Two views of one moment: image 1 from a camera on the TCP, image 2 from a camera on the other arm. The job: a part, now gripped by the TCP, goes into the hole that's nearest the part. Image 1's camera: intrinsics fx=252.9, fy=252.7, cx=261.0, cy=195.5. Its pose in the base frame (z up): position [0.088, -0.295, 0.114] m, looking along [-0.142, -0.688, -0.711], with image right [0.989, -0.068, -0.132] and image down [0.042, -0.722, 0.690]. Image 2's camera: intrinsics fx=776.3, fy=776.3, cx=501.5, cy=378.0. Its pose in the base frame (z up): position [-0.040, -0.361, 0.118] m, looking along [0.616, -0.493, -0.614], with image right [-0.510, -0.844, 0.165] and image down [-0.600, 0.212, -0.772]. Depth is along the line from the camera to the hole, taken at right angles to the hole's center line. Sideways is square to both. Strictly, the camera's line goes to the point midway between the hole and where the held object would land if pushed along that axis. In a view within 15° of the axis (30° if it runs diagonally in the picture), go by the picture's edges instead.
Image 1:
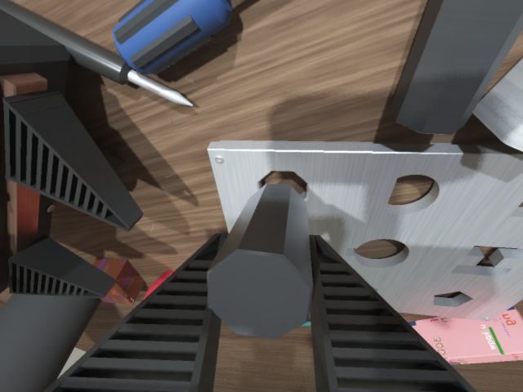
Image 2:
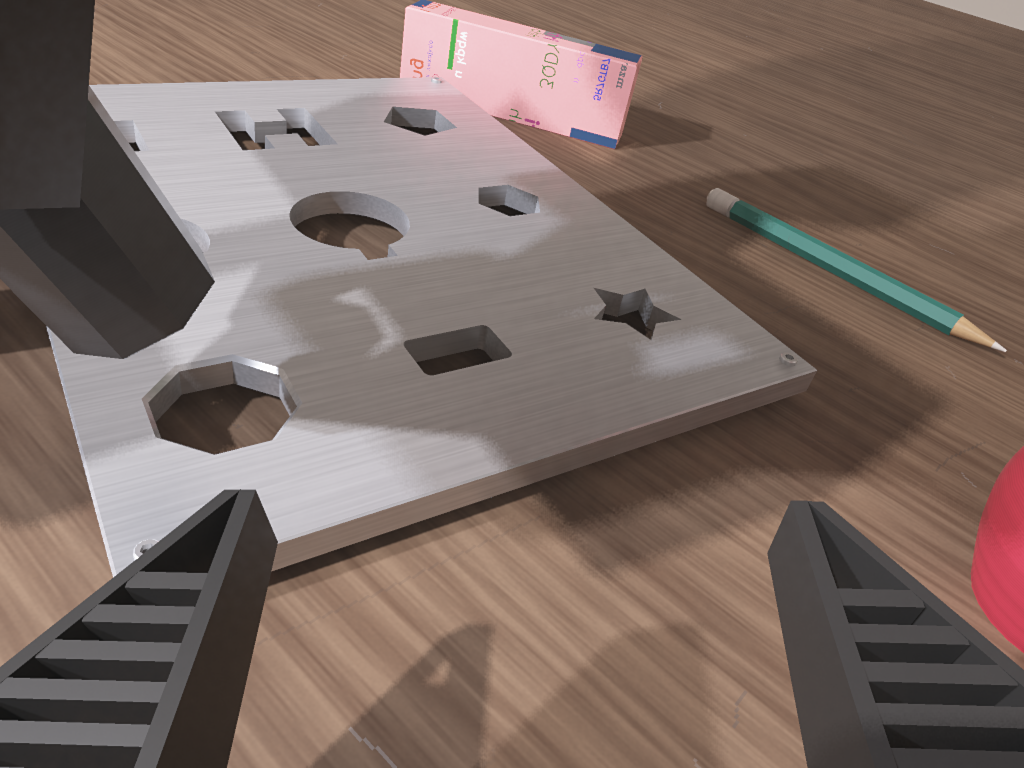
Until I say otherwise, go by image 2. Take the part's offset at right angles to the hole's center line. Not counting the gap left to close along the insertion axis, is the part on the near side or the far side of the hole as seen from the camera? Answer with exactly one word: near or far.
near
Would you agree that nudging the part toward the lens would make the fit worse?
Yes
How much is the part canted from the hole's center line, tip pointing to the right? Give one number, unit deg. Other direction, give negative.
25
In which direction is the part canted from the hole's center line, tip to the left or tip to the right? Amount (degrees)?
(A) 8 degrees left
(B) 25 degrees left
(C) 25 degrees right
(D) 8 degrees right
C
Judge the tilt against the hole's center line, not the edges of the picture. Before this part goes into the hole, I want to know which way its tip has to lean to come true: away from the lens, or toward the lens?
Toward the lens
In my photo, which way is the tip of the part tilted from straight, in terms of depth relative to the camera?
Away from the camera
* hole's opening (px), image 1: (282, 191)
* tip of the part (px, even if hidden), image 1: (277, 210)
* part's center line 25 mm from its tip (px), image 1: (271, 237)
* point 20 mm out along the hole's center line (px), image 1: (279, 218)
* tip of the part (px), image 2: (142, 301)
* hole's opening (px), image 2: (223, 400)
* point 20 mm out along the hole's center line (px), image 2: (217, 317)
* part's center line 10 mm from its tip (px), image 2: (106, 258)
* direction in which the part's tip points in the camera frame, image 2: [0.21, 0.61, 0.76]
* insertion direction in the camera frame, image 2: [-0.17, 0.77, 0.61]
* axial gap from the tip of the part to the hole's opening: 26.2 mm
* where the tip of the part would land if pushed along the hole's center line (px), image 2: (158, 417)
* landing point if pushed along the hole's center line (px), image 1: (281, 173)
